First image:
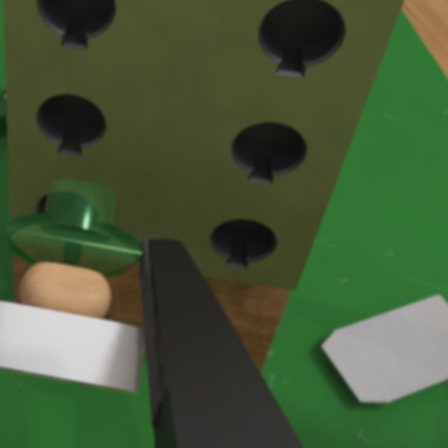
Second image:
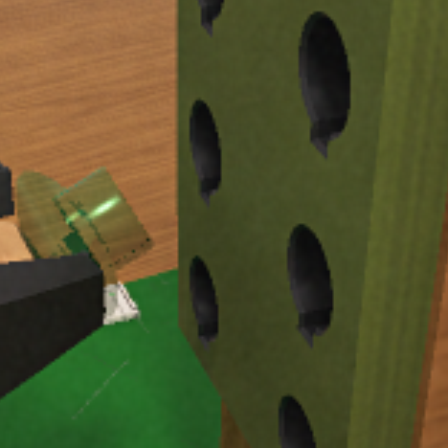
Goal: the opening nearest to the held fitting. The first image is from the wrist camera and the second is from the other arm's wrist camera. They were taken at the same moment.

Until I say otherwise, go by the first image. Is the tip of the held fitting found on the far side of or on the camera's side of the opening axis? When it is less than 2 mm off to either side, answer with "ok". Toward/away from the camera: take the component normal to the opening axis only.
far side

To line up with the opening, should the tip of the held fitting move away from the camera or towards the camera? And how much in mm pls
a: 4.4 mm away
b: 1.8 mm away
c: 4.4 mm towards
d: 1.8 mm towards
c

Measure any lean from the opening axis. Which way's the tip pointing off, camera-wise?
Toward the camera.

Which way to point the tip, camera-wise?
Away from the camera.

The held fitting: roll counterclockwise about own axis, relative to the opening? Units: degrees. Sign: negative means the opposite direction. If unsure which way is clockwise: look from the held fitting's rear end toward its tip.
-5

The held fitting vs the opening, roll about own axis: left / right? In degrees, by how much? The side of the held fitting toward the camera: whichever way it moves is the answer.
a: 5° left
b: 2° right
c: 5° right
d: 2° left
c

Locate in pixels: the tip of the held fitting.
(83, 189)

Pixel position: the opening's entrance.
(71, 122)

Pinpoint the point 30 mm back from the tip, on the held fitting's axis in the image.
(59, 328)

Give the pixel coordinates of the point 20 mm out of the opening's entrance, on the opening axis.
(54, 181)

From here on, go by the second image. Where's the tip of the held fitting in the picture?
(128, 203)

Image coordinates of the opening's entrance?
(205, 147)

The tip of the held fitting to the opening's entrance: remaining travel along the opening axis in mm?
16.1 mm

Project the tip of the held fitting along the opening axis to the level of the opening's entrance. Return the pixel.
(216, 189)

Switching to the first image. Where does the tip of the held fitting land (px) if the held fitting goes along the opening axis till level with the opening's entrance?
(94, 142)

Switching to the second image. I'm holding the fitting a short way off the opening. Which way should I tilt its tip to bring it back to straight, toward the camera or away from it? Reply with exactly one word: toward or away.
away

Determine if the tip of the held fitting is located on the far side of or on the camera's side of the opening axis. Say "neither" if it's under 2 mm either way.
camera's side

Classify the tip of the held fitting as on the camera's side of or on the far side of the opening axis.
camera's side
